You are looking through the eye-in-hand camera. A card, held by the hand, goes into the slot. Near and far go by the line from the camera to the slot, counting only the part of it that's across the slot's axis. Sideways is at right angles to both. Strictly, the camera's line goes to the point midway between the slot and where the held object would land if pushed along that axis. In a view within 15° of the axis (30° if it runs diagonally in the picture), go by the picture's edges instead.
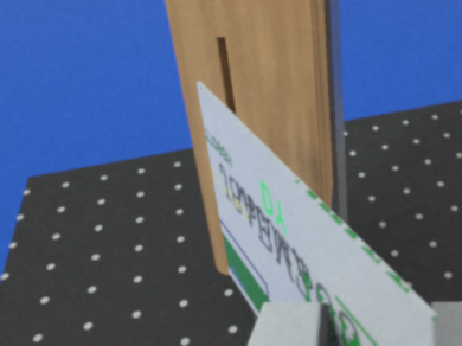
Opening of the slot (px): (233, 126)
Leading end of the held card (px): (215, 182)
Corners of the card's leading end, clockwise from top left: (197, 87), (200, 86), (231, 266), (228, 267)
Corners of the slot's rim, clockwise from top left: (216, 38), (225, 38), (248, 200), (241, 200)
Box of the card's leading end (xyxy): [197, 86, 231, 267]
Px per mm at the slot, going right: 3.7
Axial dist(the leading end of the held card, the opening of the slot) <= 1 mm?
No
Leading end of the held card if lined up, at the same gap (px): (215, 184)
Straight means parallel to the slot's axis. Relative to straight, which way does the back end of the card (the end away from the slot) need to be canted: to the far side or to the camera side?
Far side
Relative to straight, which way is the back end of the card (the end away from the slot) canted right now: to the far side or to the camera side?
Camera side
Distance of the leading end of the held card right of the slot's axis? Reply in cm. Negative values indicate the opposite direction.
-0.02
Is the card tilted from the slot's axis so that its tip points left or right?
Left
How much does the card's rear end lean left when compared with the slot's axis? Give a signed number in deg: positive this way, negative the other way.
-27
